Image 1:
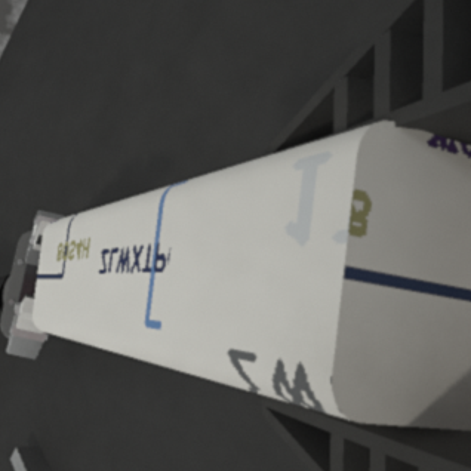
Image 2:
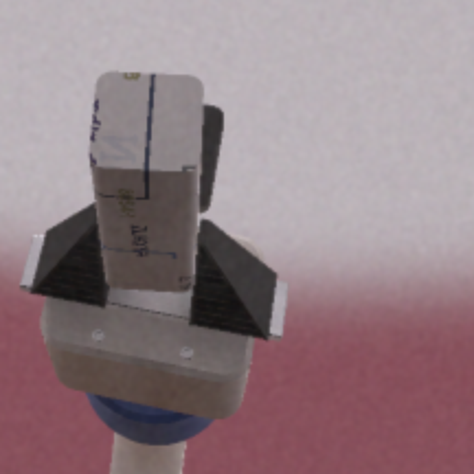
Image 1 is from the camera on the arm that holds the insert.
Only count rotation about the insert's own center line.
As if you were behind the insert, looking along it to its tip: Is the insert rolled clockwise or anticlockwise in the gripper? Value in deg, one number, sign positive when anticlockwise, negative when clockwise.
-7

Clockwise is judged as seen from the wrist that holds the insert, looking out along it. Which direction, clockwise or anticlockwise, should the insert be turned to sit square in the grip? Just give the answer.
Anticlockwise

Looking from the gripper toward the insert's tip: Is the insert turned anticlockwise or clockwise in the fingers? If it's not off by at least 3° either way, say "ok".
Clockwise
